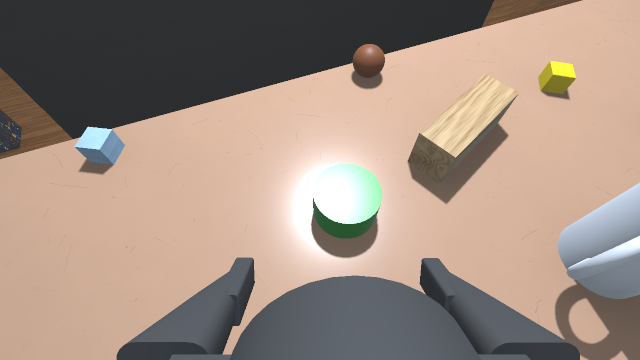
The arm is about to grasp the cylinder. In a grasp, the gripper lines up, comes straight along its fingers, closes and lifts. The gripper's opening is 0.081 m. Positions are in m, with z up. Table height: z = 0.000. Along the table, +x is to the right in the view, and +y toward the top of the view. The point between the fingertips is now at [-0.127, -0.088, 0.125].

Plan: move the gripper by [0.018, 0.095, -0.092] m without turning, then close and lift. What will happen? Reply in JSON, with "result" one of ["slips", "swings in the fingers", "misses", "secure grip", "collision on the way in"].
{"result": "secure grip"}

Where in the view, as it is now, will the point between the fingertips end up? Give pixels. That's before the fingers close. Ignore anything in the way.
[348, 194]

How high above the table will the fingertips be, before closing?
0.032 m
